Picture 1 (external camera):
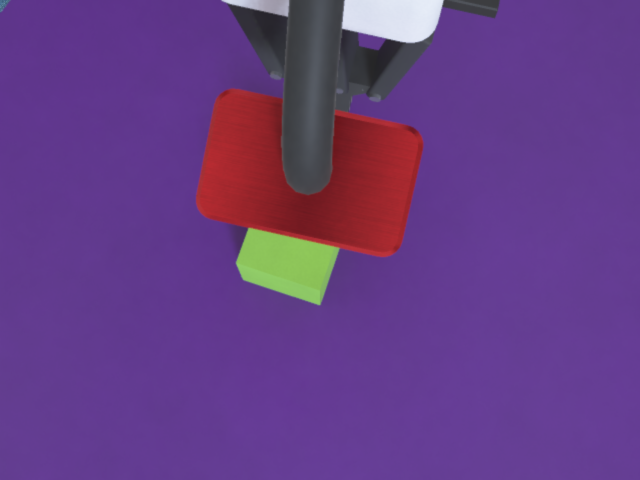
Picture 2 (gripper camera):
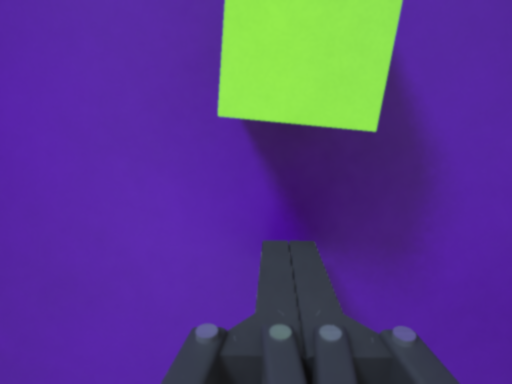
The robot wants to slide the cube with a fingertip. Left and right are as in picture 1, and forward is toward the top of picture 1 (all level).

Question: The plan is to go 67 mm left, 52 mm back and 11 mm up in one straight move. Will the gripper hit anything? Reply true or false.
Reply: false
